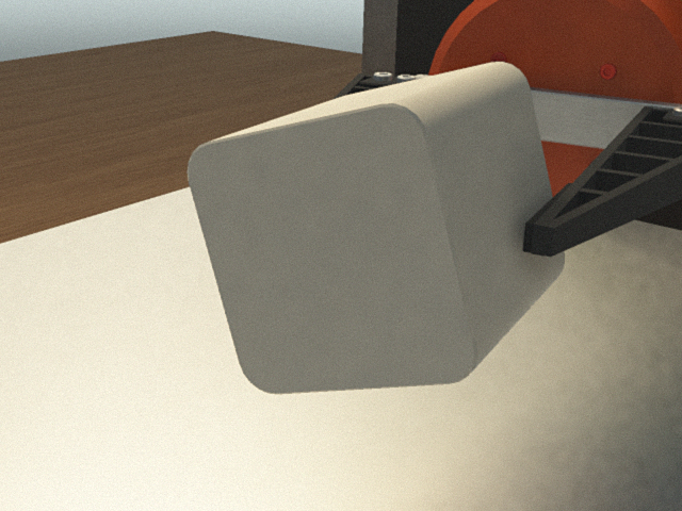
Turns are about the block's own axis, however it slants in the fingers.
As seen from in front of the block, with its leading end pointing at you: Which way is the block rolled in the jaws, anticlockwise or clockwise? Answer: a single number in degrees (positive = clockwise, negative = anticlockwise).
-18

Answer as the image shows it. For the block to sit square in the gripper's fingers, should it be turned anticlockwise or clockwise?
clockwise

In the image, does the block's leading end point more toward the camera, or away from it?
toward

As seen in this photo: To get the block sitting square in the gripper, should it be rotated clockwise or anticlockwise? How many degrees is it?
clockwise, 18°

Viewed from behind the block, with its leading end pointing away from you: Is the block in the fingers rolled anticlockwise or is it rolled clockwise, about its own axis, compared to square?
clockwise
